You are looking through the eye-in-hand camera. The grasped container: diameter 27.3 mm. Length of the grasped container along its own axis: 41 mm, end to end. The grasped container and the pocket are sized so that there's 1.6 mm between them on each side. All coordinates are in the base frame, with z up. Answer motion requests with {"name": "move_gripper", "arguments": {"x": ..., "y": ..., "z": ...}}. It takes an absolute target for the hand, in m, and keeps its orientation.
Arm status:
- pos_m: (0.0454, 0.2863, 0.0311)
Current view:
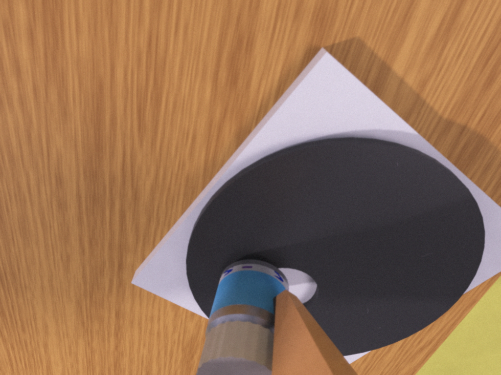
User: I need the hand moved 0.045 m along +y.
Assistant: {"name": "move_gripper", "arguments": {"x": 0.0454, "y": 0.3313, "z": 0.0311}}

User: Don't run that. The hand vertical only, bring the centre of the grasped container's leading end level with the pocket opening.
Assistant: {"name": "move_gripper", "arguments": {"x": 0.0454, "y": 0.2863, "z": 0.0294}}
